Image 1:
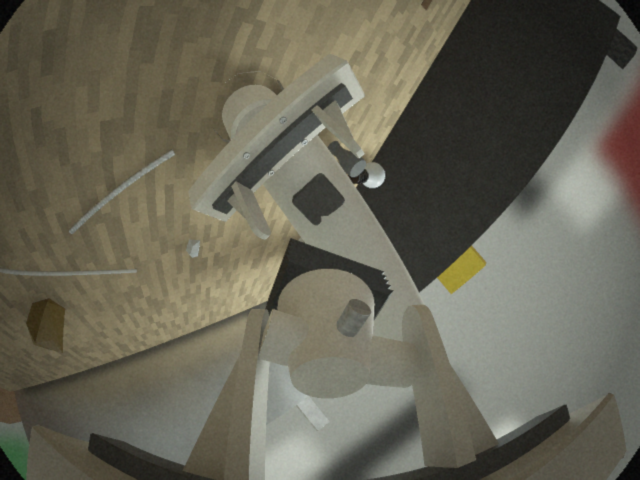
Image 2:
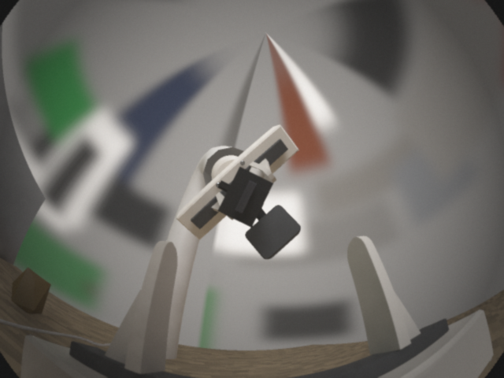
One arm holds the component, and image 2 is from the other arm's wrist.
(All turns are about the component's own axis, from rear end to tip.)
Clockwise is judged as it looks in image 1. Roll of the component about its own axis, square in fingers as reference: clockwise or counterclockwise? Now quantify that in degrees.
clockwise, 21 degrees

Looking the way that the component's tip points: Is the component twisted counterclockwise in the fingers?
no

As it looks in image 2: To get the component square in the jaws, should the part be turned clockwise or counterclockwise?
clockwise

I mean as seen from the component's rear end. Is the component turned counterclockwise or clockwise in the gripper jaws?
clockwise
